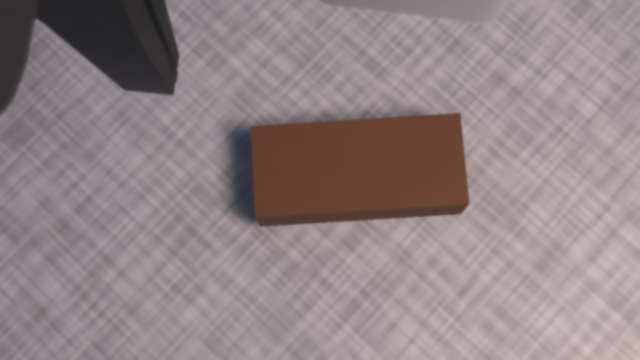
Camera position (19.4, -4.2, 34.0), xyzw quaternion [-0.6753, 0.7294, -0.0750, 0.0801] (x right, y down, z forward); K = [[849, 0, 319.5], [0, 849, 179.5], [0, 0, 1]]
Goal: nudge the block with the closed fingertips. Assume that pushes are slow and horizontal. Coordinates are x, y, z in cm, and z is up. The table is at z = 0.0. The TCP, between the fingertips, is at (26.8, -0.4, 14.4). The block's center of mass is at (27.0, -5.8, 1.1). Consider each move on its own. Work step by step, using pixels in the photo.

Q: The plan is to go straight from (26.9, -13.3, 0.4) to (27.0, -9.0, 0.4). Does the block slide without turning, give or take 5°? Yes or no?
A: Center of mass: (358, 171)
Path: (541, 163) to (434, 170)
The line of the push goes through the center of mass.
That leaves almost no lever to turn it.
Answer: Yes

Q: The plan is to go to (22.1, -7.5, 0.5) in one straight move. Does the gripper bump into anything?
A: Path of the gripper's tip: (153, 75) to (412, 294)
Height above the table: 14.4 cm to 0.5 cm
Nothing is in the way.
Answer: No.

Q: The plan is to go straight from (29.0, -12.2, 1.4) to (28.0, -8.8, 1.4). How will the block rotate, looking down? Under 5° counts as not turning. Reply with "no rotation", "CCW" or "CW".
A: Center of mass: (358, 171)
Path: (512, 108) to (432, 138)
Looking along the push, its line passes 0.1 cm right of the center of mass.
That leaves almost no lever to turn it.
Answer: no rotation
